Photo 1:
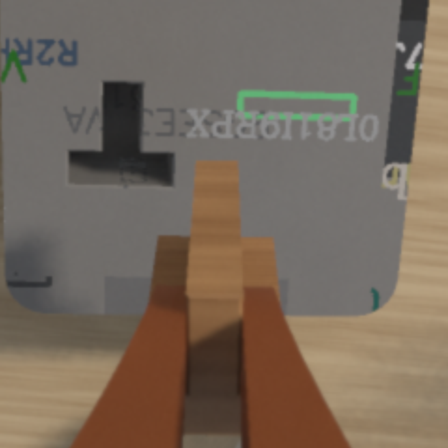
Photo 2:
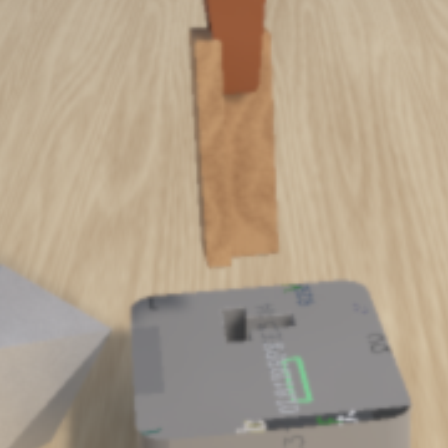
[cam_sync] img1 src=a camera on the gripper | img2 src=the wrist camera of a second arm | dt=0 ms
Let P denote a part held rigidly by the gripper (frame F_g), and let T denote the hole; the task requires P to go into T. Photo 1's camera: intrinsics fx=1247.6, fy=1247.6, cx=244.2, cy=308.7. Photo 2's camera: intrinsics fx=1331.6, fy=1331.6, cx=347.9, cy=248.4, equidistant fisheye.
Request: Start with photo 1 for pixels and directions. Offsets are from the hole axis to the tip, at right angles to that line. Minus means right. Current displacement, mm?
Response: -11 mm

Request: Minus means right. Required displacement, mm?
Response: 11 mm

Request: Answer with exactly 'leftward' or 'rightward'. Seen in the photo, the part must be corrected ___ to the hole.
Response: leftward

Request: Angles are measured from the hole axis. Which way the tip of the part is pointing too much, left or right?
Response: It points too much to the right.

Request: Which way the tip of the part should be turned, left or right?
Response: It should be turned to the left.

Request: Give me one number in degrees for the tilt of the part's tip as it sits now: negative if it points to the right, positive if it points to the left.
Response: -5°

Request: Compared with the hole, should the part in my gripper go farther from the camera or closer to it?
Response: It should go closer to the camera.

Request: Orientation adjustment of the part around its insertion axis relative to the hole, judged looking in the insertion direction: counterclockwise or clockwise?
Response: clockwise

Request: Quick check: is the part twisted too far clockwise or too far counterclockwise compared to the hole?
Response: counterclockwise

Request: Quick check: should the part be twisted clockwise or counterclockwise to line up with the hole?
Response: clockwise
